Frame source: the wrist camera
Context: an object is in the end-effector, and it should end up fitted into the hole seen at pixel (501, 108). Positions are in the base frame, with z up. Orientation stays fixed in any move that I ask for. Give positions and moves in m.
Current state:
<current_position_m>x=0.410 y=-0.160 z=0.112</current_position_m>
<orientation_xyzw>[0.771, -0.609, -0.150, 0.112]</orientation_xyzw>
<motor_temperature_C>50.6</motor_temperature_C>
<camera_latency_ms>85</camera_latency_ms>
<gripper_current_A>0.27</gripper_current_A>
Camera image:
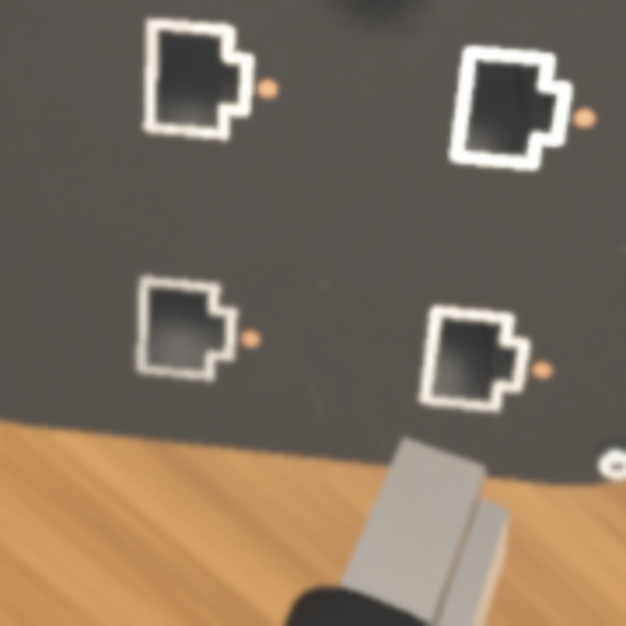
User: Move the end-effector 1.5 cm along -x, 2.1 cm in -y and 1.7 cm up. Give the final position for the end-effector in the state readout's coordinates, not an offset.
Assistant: x=0.395 y=-0.181 z=0.129
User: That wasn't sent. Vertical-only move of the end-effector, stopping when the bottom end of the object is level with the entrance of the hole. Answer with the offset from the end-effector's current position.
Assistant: x=0.000 y=0.000 z=-0.043
